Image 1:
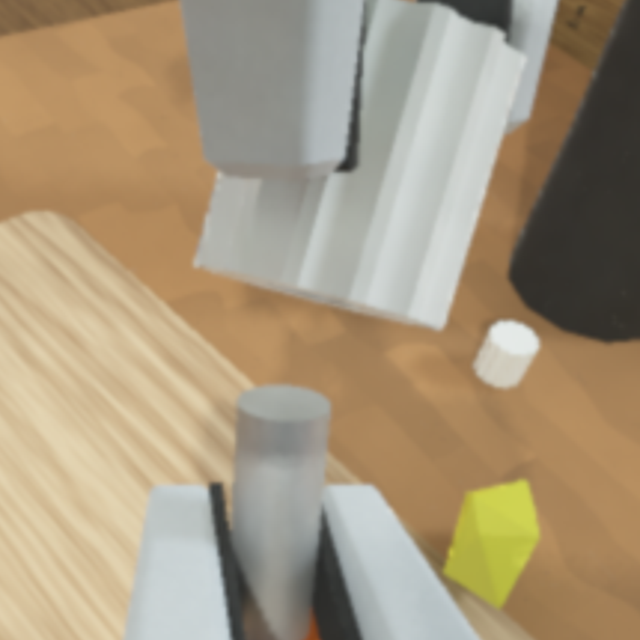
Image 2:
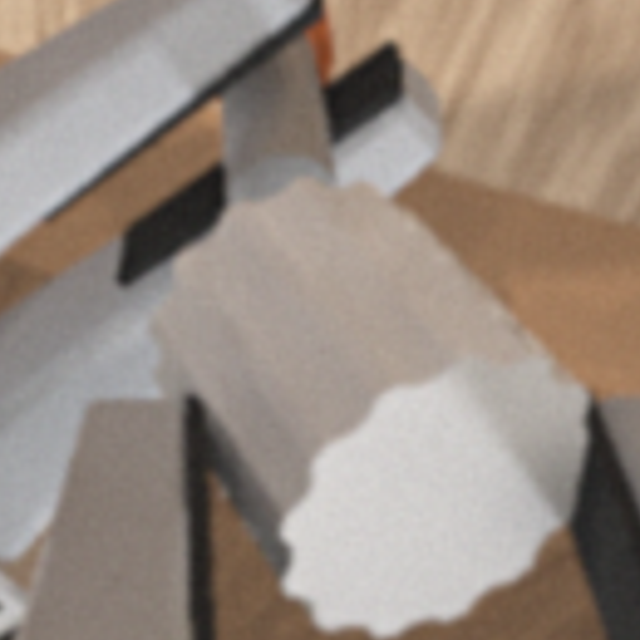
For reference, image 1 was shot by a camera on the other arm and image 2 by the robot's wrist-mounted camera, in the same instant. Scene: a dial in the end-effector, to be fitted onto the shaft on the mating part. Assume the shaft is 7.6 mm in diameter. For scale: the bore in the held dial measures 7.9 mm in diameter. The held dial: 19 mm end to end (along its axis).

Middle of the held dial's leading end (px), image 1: (315, 296)
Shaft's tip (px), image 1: (283, 402)
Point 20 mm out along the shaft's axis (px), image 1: (301, 149)
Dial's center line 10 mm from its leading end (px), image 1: (352, 165)
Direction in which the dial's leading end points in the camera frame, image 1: [-0.25, 0.96, 0.14]
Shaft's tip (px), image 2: (284, 203)
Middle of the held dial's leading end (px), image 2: (290, 310)
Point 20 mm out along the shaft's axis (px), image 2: (306, 386)
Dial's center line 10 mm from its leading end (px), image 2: (363, 403)
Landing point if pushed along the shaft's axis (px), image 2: (280, 231)
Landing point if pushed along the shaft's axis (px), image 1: (305, 410)
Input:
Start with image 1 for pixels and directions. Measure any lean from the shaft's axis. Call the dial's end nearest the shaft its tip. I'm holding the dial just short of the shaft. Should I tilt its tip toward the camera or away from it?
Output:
Away from the camera.
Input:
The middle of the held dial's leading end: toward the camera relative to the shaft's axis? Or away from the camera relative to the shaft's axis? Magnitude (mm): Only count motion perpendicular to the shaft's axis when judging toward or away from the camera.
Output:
Toward, 1 mm
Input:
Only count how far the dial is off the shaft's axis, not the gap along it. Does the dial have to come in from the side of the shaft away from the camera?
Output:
No
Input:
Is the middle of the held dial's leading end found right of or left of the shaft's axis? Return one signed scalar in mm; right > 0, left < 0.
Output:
2
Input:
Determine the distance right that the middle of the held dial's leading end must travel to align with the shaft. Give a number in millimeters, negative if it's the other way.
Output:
-2
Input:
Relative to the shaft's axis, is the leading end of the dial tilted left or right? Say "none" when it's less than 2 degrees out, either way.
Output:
Left
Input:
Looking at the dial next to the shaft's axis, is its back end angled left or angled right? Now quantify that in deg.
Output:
Right, 11 degrees
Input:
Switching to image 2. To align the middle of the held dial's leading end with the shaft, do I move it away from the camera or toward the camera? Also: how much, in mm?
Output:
Toward, 2 mm
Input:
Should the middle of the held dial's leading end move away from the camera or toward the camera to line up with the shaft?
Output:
Toward
